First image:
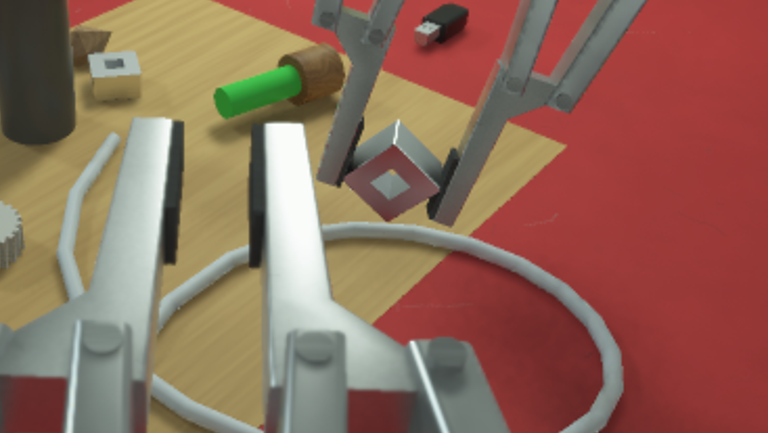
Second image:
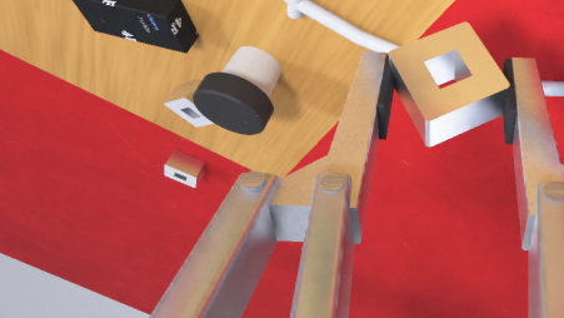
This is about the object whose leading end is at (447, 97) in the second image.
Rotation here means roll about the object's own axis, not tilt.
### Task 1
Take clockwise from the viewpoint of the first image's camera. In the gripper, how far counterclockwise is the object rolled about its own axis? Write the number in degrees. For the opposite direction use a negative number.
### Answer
-29

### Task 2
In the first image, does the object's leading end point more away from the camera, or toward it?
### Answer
toward

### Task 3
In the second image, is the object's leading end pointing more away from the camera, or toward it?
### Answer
away

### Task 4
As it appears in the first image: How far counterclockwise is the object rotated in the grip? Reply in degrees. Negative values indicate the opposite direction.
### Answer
-29

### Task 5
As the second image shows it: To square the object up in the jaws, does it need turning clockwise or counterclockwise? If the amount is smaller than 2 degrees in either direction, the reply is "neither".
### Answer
clockwise
